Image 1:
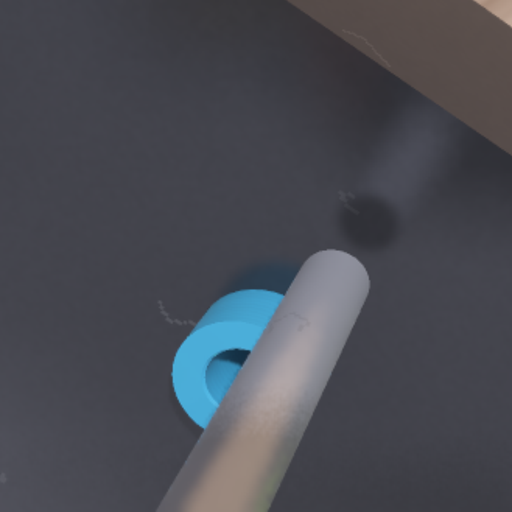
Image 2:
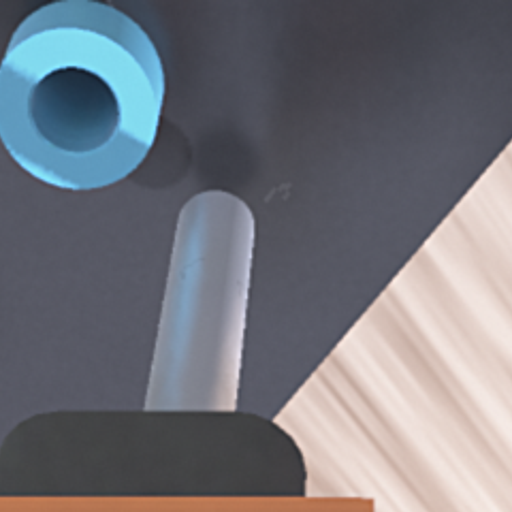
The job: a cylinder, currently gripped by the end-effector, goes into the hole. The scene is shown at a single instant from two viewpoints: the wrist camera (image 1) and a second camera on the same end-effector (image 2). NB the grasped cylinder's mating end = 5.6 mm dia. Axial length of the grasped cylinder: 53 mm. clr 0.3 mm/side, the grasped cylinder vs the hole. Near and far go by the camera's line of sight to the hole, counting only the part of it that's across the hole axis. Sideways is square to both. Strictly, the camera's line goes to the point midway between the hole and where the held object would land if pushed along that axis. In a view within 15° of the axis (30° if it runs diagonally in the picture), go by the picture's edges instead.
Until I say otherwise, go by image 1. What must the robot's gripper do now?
Shift the cylinder 2.1 mm left and 12.7 mm away from the camera. Then push it straight in.
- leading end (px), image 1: (334, 281)
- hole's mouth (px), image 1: (241, 383)
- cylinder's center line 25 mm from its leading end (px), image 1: (227, 485)
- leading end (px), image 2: (216, 226)
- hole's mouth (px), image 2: (74, 111)
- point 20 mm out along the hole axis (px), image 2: (33, 246)
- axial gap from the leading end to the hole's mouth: 0.2 mm
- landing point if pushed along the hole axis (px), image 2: (216, 225)
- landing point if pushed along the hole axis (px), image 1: (335, 280)
